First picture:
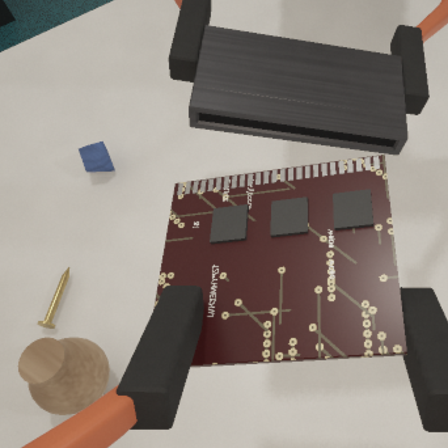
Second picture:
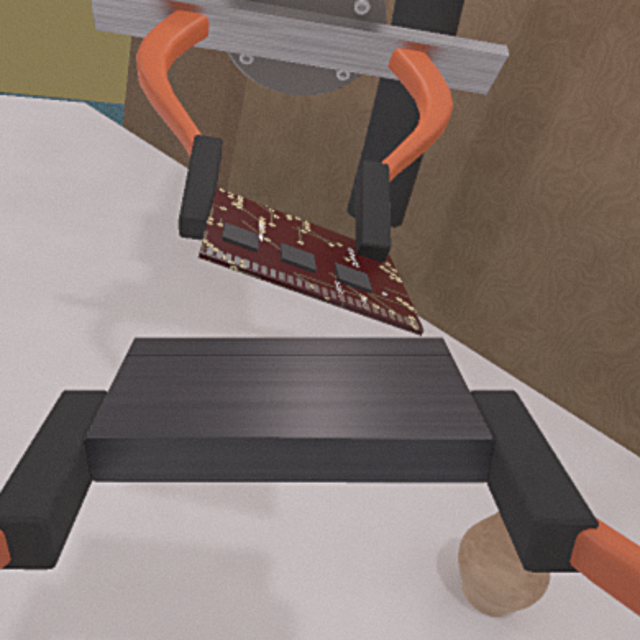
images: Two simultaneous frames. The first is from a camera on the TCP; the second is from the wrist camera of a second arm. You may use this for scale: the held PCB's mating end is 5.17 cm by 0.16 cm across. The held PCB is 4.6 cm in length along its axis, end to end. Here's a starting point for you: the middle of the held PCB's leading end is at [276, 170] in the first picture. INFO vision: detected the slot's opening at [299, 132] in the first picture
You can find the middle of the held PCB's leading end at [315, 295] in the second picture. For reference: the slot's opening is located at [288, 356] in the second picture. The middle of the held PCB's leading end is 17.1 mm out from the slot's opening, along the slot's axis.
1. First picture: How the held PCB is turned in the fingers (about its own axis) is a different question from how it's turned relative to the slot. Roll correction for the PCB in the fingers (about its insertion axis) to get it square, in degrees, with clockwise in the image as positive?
13°

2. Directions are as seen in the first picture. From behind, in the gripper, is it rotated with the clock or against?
against

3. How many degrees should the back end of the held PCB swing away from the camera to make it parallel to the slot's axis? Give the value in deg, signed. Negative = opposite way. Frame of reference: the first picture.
3

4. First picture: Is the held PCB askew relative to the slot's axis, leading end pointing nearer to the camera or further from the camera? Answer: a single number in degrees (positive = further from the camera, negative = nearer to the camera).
3

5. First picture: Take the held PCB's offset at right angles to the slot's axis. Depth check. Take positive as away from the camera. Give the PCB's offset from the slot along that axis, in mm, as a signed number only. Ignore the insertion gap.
-6

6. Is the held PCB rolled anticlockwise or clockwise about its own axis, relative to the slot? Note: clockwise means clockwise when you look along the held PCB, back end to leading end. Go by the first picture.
anticlockwise

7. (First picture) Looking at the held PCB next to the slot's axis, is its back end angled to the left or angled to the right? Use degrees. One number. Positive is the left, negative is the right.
-2

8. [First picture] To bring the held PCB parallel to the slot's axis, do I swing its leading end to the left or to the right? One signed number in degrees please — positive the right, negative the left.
2
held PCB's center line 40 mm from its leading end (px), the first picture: [270, 331]
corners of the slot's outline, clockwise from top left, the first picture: [198, 114], [397, 141], [393, 149], [198, 122]
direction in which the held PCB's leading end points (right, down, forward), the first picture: [0.01, -0.85, 0.52]
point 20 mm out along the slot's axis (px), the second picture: [288, 311]
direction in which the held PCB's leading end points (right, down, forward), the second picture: [0.02, 0.47, -0.89]
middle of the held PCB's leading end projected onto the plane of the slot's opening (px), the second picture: [318, 332]
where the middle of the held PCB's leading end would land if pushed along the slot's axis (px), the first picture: [280, 116]

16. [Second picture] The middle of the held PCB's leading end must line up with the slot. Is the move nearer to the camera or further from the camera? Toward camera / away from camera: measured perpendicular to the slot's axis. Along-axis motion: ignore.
further

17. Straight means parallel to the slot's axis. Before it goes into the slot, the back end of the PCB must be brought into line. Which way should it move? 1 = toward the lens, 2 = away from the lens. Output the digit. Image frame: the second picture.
2

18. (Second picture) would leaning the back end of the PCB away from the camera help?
yes
